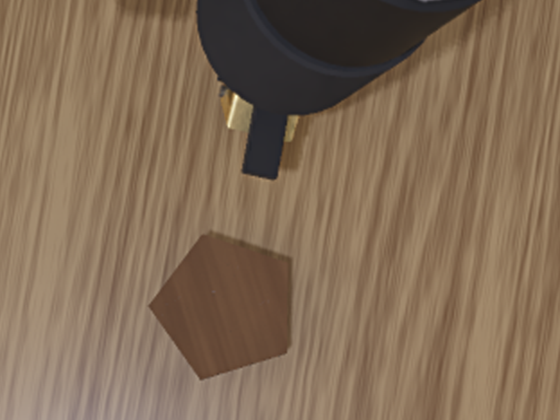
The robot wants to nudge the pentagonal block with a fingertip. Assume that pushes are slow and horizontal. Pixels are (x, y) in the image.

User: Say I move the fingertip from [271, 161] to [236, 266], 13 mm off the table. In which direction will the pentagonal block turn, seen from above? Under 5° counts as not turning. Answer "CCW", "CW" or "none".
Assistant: none
